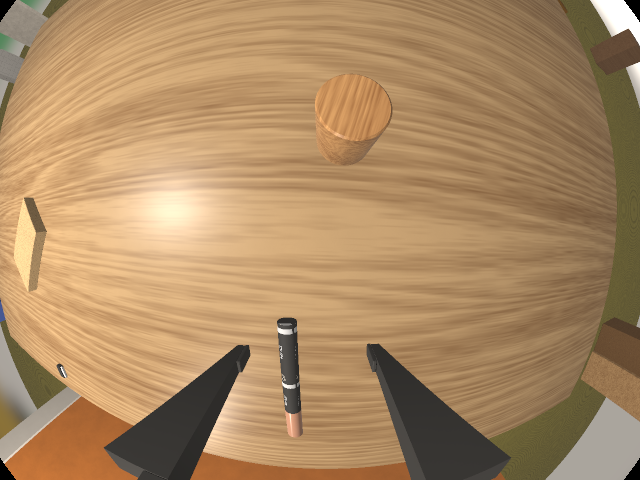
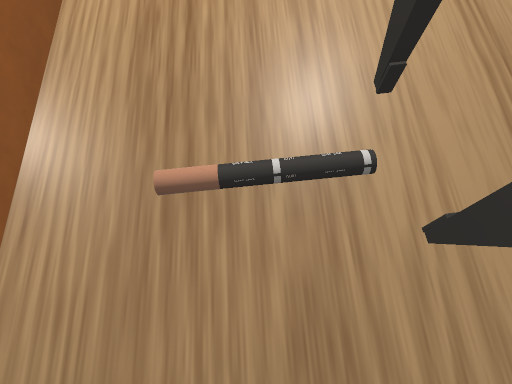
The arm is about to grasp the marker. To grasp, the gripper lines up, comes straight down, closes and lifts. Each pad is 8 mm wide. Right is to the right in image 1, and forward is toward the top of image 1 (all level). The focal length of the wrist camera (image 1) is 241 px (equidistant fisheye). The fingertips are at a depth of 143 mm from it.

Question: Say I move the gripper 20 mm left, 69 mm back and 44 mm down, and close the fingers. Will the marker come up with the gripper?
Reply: Yes

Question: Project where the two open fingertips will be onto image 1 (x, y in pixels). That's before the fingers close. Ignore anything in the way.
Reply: (250, 383) and (330, 386)

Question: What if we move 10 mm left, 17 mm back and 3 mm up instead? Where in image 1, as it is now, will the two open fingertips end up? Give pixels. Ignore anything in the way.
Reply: (238, 371) and (351, 373)

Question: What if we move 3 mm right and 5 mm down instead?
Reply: (256, 346) and (369, 345)

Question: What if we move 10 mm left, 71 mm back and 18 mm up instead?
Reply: (244, 434) and (347, 437)

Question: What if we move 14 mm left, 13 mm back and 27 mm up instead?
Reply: (220, 386) and (348, 391)

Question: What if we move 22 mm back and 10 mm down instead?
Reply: (256, 367) and (361, 366)

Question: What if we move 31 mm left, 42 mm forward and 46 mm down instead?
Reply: (224, 271) and (318, 271)

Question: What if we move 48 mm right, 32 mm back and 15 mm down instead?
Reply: (322, 376) and (418, 367)
